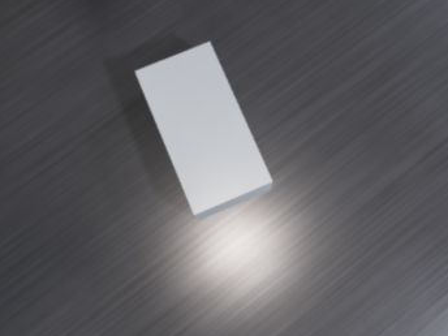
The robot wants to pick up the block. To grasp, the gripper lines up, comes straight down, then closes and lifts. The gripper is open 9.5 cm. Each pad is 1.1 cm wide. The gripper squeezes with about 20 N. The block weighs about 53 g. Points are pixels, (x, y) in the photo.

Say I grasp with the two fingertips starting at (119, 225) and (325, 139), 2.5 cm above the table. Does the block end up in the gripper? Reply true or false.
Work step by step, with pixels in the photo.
Way in: clear.
Between the pads: nothing. They close 0.2 cm short of it.
Answer: false
